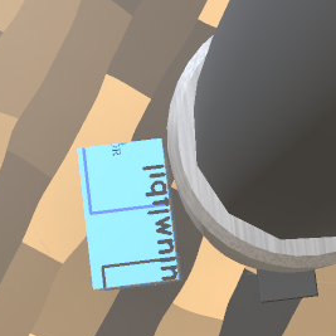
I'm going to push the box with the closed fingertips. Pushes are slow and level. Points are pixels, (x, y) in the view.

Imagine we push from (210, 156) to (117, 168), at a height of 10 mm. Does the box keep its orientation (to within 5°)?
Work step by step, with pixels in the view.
In the view, it goes mostly left.
The center of mass is at (132, 218). Projected to the push's height, it's at (135, 222).
The push's line passes above the center of mass.
Pushing left, above the center of mass, turns it counterclockwise.
Answer: No
